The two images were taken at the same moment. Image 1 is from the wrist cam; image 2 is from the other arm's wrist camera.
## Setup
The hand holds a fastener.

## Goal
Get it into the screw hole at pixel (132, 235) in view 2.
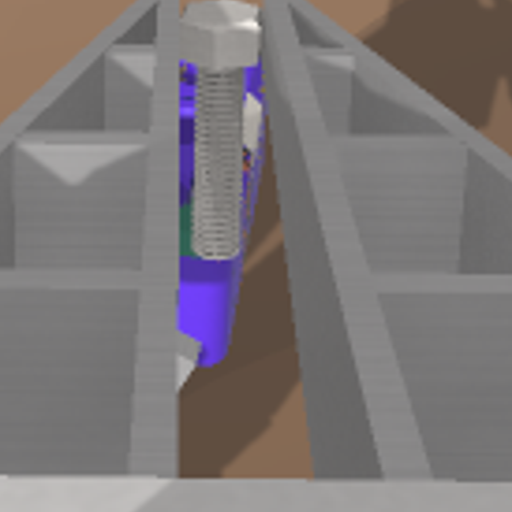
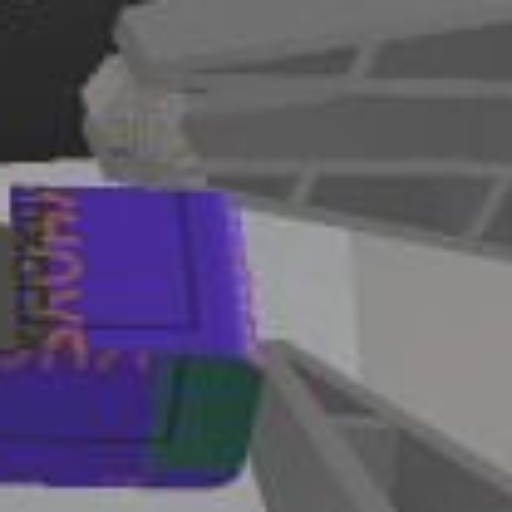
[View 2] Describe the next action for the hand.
Tilt the fastener's back end 15° right and 6° away from the camera, pivoting on its tip. Move the fastener 8.3 mm left and 10.1 mm toward the camera. Then guide it straight in.
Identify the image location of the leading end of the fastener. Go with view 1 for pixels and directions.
[216, 248]
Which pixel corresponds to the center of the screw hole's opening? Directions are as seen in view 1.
[164, 189]
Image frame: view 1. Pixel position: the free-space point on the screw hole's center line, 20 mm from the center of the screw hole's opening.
[167, 66]
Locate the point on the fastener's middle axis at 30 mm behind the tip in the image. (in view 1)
[221, 18]
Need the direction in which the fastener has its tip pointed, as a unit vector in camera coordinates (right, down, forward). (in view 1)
[-0.01, 0.96, 0.29]
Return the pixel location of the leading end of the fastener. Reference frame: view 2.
[227, 292]
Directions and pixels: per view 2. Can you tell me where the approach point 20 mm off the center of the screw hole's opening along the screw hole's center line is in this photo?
[120, 96]
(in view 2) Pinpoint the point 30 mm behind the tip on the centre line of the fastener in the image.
[128, 85]
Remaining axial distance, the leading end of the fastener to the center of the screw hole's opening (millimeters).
0.8 mm
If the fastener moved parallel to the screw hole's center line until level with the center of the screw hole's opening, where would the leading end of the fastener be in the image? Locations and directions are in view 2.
[227, 298]
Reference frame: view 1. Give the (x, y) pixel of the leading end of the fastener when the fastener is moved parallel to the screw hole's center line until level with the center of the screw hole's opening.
[216, 253]
